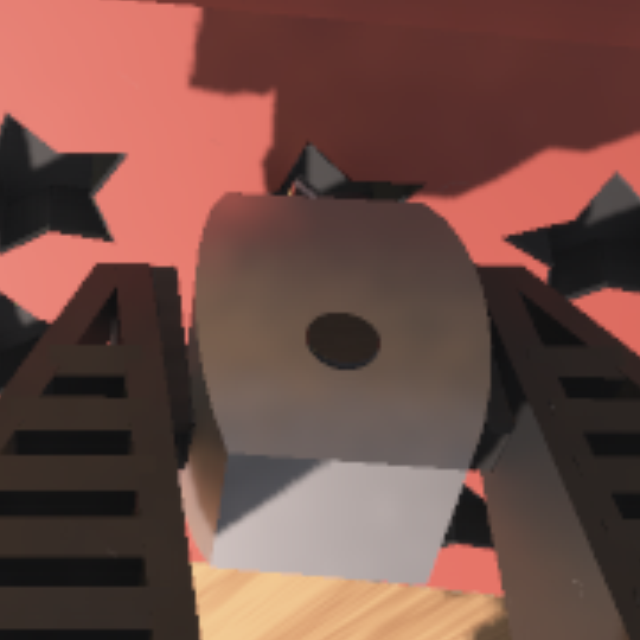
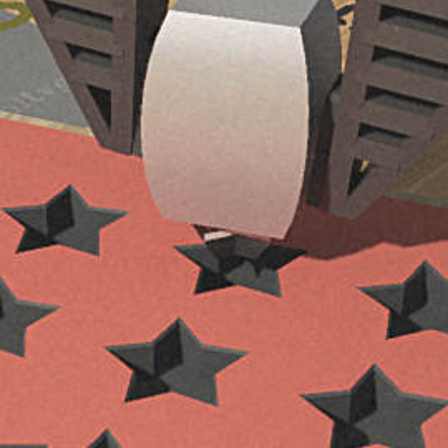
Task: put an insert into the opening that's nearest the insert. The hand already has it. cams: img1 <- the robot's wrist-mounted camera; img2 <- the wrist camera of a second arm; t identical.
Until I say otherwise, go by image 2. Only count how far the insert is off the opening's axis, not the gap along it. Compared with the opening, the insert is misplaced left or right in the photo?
Left
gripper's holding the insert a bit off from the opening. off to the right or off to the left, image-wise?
to the left
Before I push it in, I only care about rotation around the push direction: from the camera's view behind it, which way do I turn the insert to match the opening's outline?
Clockwise
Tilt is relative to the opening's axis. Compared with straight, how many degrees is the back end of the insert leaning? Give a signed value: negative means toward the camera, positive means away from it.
+5°
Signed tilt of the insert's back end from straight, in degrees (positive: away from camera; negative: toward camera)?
+5°
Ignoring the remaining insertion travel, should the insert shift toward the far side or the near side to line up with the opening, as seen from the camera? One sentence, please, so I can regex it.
It should shift toward the near side.
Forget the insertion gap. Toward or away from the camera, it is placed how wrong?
Too far away from the camera
